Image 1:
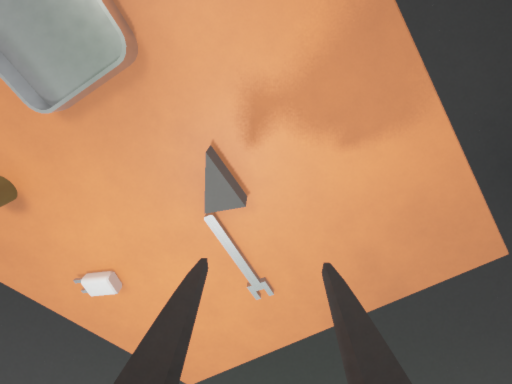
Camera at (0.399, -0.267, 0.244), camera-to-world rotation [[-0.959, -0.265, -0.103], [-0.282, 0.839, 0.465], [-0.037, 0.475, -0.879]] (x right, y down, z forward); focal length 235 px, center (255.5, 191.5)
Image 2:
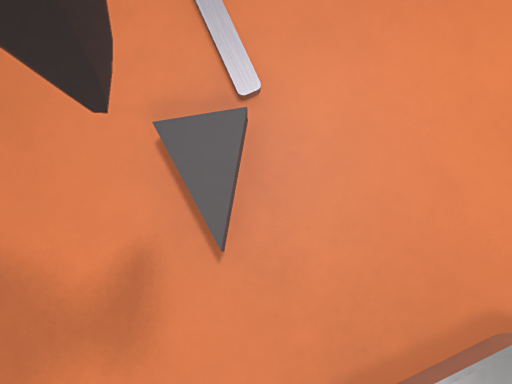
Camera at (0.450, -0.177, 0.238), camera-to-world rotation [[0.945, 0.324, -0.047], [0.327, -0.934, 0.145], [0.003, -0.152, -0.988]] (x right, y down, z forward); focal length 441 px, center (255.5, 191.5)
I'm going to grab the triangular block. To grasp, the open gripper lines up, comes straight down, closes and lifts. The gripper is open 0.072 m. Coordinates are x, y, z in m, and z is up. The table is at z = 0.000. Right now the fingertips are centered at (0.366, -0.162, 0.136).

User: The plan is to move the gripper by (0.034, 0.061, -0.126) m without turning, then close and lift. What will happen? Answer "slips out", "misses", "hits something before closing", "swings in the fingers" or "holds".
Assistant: misses

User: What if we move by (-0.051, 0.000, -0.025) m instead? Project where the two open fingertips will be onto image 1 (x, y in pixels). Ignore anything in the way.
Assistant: (282, 253) and (379, 257)

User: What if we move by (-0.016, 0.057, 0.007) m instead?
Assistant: (213, 329) and (312, 333)

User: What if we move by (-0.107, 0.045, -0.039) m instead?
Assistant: (322, 293) and (402, 296)

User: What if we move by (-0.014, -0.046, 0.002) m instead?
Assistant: (248, 212) and (383, 216)
